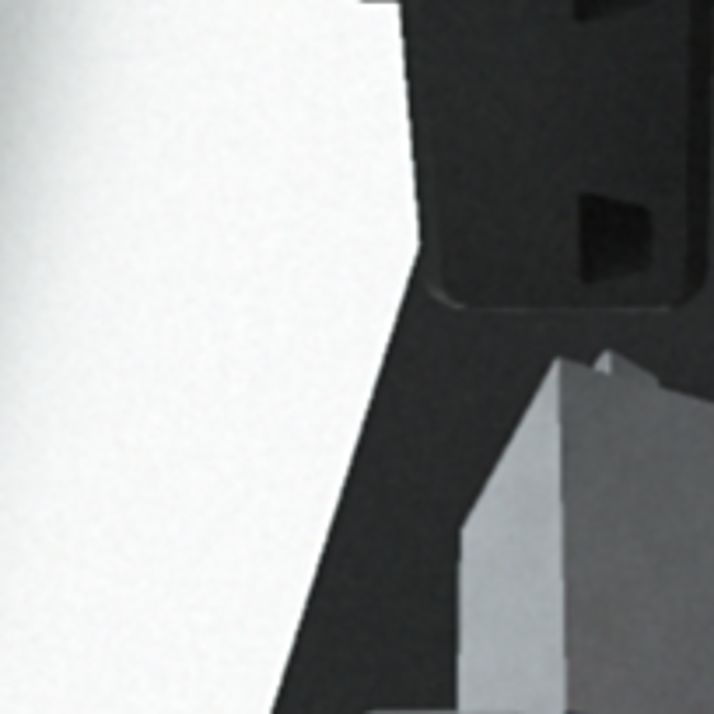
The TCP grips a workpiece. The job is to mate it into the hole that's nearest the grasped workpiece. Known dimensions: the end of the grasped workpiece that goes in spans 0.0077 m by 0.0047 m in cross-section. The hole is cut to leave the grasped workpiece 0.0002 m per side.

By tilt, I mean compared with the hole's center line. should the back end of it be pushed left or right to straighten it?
left
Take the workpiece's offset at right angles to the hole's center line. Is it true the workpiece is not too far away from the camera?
No
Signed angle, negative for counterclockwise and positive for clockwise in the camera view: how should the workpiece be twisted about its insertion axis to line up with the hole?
-24°
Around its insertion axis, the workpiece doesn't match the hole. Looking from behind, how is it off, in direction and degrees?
Clockwise by 24°
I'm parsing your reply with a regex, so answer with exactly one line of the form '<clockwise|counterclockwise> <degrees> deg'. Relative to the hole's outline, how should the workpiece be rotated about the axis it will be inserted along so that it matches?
counterclockwise 24 deg
